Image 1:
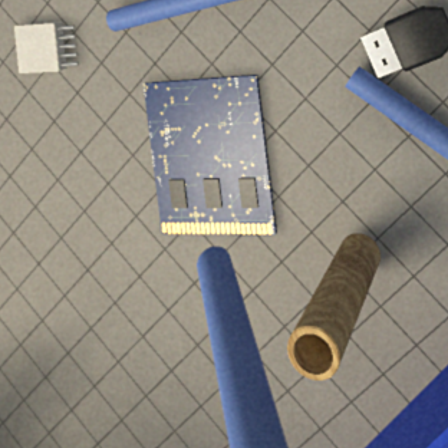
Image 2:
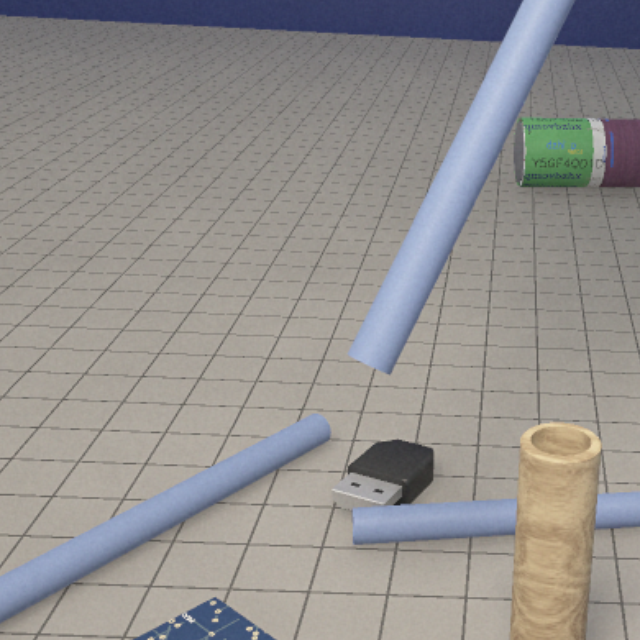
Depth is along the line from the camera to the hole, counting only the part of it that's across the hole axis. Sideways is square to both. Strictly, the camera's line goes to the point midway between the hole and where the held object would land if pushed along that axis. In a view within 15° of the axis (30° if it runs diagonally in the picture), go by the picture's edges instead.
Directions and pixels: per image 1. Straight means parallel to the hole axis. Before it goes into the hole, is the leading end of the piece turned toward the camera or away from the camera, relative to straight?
away
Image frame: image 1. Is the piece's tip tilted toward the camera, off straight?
No.
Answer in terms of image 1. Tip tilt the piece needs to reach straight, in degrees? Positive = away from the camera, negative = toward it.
-20.8°
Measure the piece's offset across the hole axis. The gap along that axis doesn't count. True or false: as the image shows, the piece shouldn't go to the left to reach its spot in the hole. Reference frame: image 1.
True
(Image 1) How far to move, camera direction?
11 mm away from the camera.
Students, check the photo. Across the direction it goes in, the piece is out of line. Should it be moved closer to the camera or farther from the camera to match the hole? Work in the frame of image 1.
Farther
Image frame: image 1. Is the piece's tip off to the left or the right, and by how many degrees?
The left, 27.4°
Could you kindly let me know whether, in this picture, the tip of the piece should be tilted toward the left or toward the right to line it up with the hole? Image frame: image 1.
The tip should be tilted toward the right.
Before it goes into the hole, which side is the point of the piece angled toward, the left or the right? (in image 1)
It's angled toward the left.
